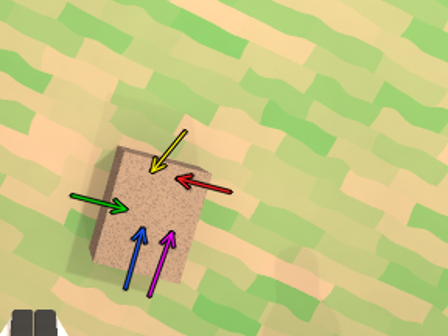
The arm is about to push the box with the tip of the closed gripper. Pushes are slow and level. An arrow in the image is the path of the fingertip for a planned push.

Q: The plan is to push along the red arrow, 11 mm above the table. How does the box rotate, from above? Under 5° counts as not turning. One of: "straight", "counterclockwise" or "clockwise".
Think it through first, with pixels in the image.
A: The push goes from (230, 192) to (178, 178).
In the image, it goes mostly left.
The center of mass is at (147, 212).
The push's line passes above the center of mass.
Pushing left, above the center of mass, turns it counterclockwise.
Answer: counterclockwise
